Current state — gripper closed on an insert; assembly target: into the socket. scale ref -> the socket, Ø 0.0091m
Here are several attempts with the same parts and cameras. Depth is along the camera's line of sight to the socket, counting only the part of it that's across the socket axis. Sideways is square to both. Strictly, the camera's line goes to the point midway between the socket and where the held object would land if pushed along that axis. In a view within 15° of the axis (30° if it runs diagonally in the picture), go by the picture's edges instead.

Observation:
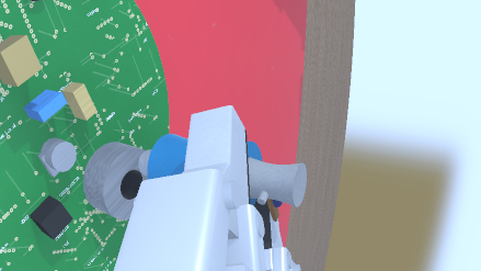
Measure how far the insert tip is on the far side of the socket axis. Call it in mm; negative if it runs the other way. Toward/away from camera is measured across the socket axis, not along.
2

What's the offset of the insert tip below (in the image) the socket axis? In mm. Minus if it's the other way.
-8

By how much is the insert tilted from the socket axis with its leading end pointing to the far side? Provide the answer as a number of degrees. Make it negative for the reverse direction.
-0.1

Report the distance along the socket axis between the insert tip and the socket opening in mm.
1 mm

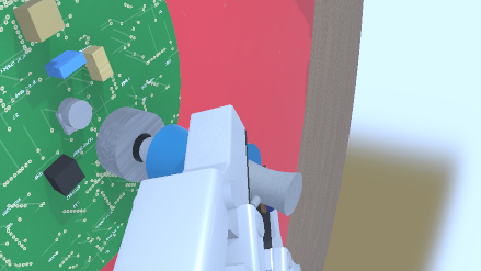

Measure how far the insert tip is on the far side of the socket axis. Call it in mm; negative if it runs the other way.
0

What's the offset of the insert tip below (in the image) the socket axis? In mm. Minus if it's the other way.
0

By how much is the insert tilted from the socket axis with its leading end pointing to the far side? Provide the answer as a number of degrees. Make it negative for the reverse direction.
0.0

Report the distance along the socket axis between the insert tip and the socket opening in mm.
2 mm

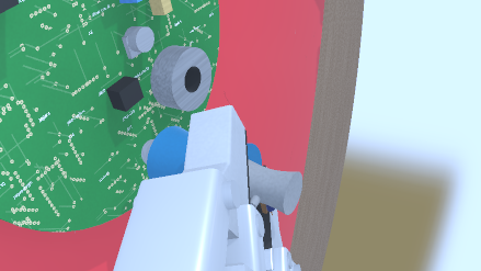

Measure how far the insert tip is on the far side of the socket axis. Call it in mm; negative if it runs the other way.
-16

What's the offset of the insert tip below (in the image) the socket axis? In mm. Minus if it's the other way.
25

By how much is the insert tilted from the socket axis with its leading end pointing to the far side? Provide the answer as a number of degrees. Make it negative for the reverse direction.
1.9

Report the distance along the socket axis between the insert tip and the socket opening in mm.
2 mm

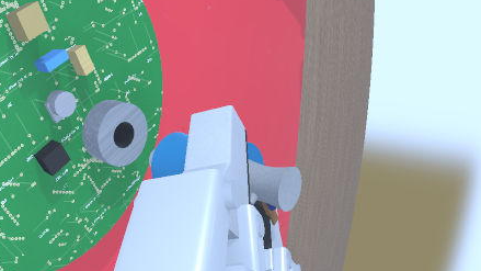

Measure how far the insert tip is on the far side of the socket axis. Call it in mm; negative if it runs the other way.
2

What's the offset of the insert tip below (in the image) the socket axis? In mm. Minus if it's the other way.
4

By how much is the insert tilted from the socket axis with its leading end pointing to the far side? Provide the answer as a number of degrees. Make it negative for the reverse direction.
6.9

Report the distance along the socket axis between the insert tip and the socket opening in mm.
17 mm

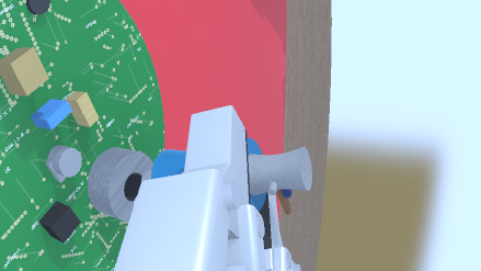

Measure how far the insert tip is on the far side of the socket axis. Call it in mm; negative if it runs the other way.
-1

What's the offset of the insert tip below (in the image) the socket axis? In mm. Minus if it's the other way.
-2

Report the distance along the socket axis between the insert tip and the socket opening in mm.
6 mm

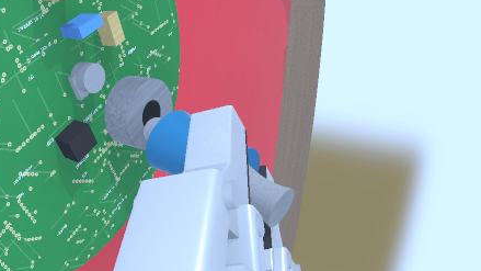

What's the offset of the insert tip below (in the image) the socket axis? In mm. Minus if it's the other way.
4

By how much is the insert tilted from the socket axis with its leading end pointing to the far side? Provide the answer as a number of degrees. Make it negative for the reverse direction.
7.4

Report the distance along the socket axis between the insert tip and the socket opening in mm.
1 mm

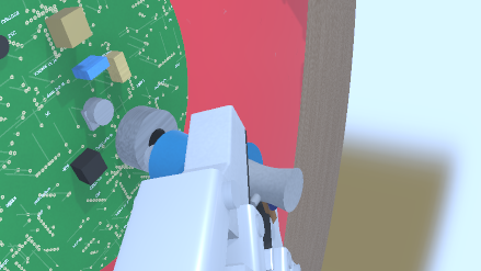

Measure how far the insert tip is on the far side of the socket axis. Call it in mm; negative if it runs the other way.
-10

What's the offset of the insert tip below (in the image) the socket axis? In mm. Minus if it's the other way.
5

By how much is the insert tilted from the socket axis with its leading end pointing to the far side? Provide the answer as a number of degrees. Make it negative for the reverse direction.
5.2

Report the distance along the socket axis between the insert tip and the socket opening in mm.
8 mm
